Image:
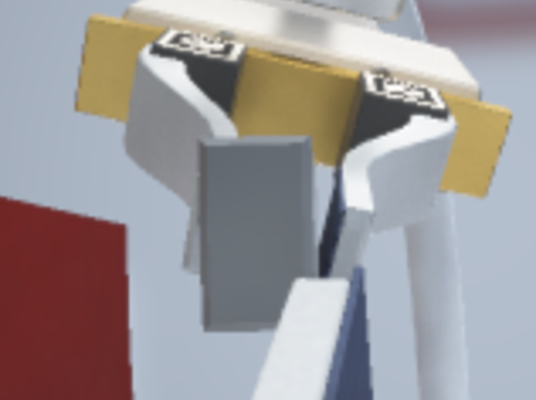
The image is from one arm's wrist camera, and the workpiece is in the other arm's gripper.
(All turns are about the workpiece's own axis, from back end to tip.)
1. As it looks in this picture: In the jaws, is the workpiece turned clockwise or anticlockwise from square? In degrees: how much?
13 degrees anticlockwise

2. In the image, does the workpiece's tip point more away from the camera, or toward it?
Toward

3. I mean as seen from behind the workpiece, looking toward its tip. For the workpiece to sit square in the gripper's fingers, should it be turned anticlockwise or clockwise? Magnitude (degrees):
13 degrees anticlockwise
